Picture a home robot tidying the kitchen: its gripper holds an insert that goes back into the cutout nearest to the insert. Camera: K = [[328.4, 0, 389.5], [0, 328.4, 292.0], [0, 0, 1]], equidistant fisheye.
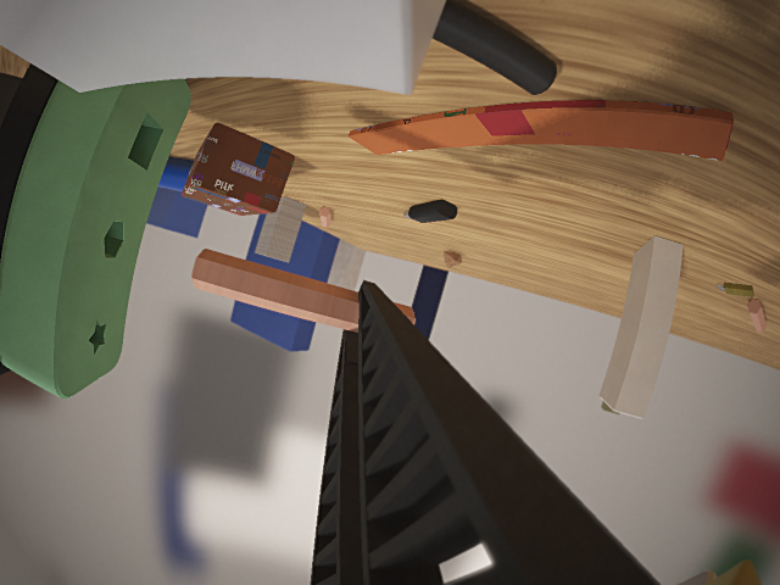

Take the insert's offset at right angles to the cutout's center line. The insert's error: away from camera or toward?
Toward the camera.
